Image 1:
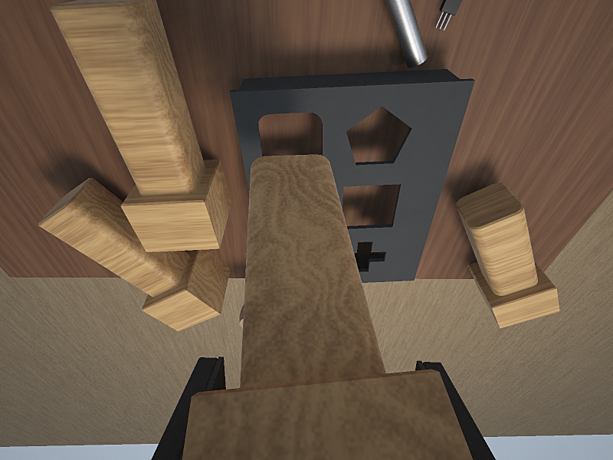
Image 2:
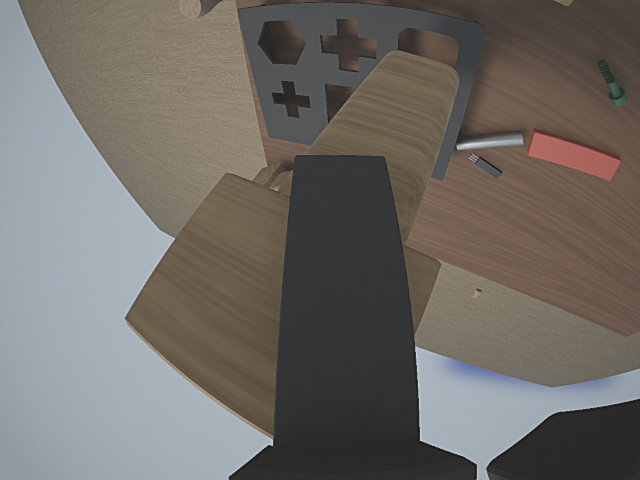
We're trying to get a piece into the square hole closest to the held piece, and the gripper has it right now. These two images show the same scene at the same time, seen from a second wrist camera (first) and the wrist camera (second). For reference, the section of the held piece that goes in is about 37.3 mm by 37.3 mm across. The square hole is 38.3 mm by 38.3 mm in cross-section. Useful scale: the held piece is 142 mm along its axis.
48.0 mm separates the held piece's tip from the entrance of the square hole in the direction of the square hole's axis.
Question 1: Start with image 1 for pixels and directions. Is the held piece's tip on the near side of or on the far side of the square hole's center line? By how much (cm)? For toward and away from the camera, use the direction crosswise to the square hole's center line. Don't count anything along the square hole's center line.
0.13 cm to the near side
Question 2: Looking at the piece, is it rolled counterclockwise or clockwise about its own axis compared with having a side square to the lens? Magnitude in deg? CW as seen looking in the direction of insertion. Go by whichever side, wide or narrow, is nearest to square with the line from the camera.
4° clockwise
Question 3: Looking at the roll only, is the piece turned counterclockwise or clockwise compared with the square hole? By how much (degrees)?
3° clockwise
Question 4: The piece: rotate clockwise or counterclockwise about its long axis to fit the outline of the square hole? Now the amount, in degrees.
3° counterclockwise
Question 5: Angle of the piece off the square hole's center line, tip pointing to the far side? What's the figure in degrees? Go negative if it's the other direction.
-4
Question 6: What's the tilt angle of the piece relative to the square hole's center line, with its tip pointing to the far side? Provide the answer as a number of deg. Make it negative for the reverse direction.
-4
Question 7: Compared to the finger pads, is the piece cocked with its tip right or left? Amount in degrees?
6° left
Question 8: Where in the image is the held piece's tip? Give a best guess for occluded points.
(291, 186)
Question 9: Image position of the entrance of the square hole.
(291, 144)
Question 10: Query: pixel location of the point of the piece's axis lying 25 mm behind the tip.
(294, 221)
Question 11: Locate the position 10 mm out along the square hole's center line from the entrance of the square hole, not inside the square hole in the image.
(291, 151)
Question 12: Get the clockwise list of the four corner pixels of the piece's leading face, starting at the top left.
(251, 157), (328, 154), (323, 210), (258, 213)
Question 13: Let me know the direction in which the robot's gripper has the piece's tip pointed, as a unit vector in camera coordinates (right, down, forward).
[-0.10, -0.71, 0.70]
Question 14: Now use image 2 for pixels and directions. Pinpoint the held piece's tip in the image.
(418, 88)
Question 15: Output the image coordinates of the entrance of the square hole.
(426, 58)
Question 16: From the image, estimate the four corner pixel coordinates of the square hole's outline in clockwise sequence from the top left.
(398, 26), (460, 38), (450, 91), (395, 77)
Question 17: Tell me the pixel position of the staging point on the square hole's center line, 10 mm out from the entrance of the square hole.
(424, 63)
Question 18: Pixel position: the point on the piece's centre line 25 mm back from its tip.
(405, 113)
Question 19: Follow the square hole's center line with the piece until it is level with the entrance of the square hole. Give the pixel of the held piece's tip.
(428, 59)
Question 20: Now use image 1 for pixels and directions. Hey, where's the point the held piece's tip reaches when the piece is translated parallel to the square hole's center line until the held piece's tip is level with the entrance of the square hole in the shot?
(292, 142)
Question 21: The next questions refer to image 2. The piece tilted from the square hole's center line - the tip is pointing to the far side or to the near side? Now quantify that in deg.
5° to the near side
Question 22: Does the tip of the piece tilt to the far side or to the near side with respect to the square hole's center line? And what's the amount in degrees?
5° to the near side
